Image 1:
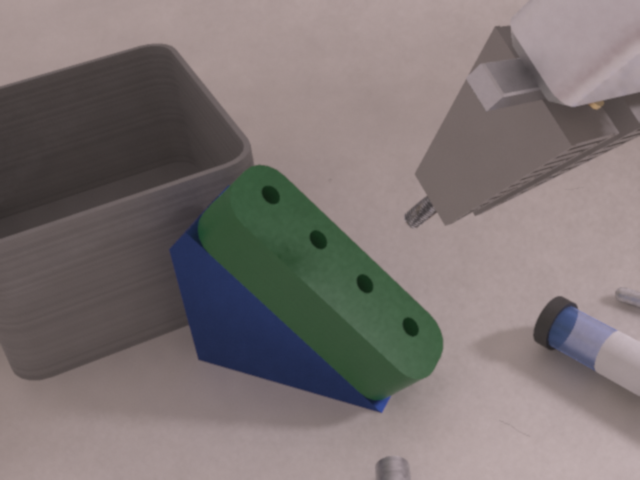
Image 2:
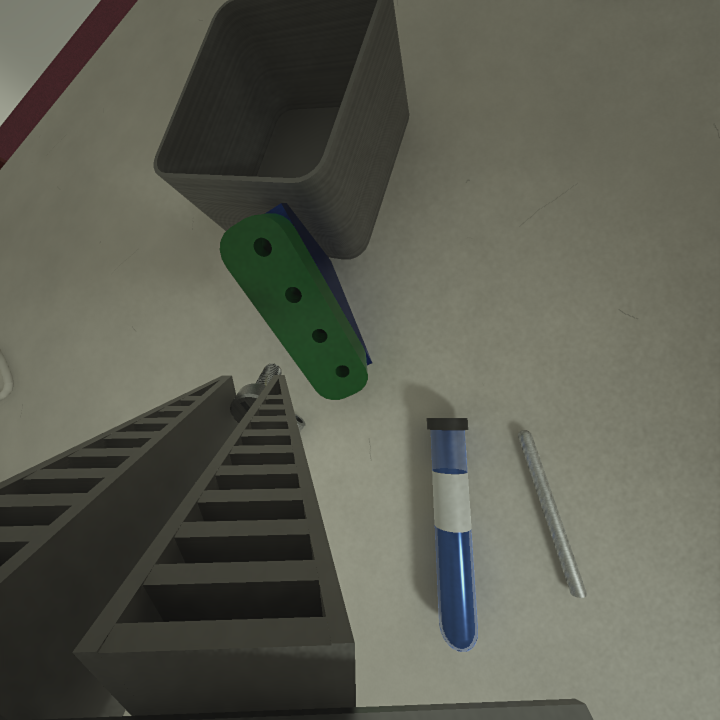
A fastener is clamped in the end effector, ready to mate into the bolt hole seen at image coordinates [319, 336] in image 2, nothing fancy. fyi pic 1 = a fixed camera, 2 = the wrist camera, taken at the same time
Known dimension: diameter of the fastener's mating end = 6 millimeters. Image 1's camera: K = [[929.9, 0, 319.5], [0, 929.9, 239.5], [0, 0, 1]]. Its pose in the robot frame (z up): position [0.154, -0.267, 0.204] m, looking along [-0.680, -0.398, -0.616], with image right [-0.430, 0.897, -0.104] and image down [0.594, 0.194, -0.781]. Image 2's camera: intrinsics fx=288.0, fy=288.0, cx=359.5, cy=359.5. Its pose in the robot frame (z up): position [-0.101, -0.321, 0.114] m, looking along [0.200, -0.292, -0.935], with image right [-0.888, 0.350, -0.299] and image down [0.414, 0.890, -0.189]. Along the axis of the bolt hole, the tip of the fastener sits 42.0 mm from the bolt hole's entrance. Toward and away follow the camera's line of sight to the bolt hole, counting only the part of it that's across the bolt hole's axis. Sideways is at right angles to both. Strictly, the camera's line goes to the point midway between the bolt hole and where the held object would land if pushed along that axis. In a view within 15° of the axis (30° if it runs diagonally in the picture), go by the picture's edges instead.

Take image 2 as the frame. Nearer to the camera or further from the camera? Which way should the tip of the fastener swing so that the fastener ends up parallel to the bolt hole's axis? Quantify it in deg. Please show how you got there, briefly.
If it were straight, the fastener would be seen about 34° from end-on
It's seen about 32° from end-on
Its rear end leans 34 - 32 = 2° nearer to the camera, so its tip points further from the camera
Answer: nearer, 2°
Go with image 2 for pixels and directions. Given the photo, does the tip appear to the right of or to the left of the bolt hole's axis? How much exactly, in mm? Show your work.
Tip at x=273, y=370, bolt hole at x=319, y=336
Gap along the axis ≈ 42.0 mm
Pushed straight in, it lands at x=294, y=324
Its miss has a component of 27.5 px to the left
Scale that way ≈ 2.18 px/mm
Offset = 27.5 / 2.18 = 12.6 mm
Answer: left, 12.6 mm
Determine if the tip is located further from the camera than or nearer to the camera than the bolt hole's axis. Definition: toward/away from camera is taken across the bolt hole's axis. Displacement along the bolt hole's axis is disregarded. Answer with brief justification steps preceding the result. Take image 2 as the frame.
Image 2: tip at x=273, y=370, bolt hole at x=319, y=336
Image 1: tip at x=411, y=220, bolt hole at x=364, y=283
Let g be the gap along the axis, d the offset away from image 2's camera, and s the offset to the right in image 2
s ≈ -12.6 mm
In image 2 it looks 15.0 mm out along the axis: 0.42 g + 0.9 d + 0.1 s = 15.0
In image 1 it looks 22.5 mm out along the axis: 0.7 g - 0.38 d + 0.6 s = 22.5
Solving: g = 42.1 mm, d = -1.6 mm
Answer: nearer
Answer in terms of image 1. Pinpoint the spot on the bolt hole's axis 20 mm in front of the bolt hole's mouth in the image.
x=400, y=259
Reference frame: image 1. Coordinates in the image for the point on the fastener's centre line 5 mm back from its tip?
x=421, y=212
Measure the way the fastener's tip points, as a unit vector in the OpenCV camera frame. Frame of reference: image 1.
[-0.53, 0.46, 0.72]
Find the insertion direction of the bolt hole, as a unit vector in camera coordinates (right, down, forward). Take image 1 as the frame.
[-0.55, 0.43, 0.72]
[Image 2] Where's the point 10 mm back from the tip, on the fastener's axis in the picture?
x=264, y=386
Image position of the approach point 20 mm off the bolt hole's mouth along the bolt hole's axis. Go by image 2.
x=315, y=355
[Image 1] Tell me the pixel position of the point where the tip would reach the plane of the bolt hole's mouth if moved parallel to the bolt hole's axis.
x=334, y=275
